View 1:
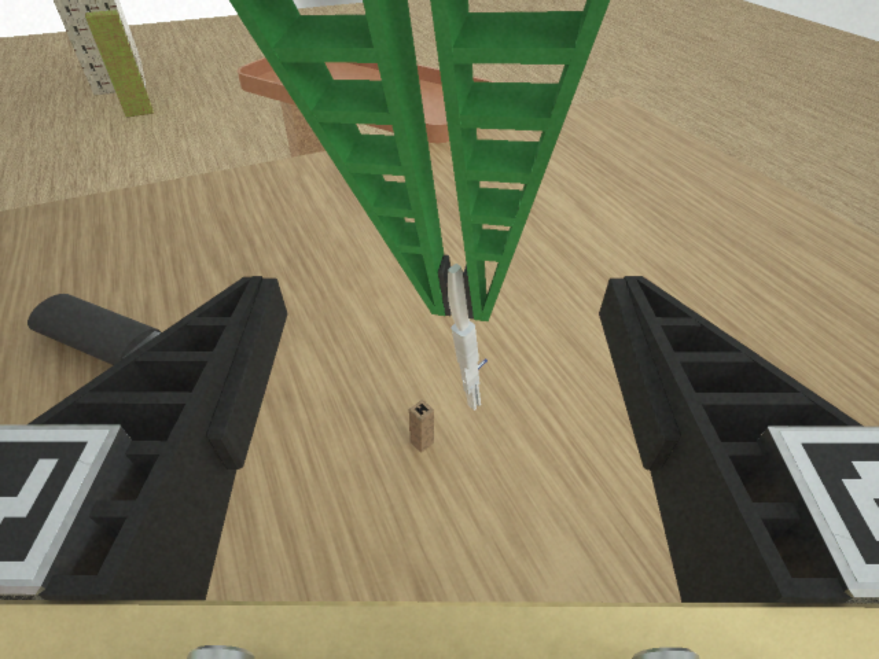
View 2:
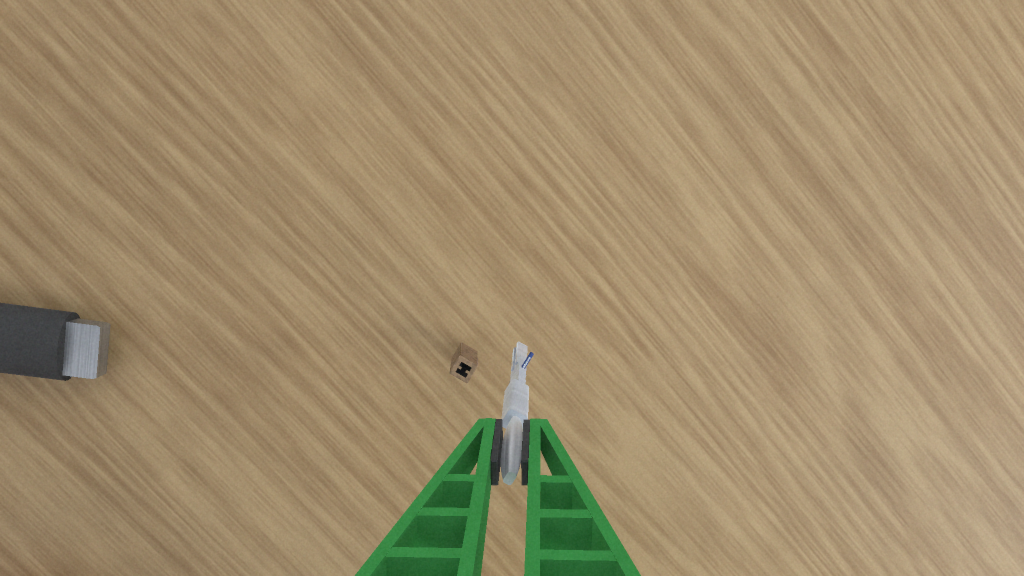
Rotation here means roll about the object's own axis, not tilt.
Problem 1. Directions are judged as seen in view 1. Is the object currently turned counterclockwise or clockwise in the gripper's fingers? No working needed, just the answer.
Clockwise
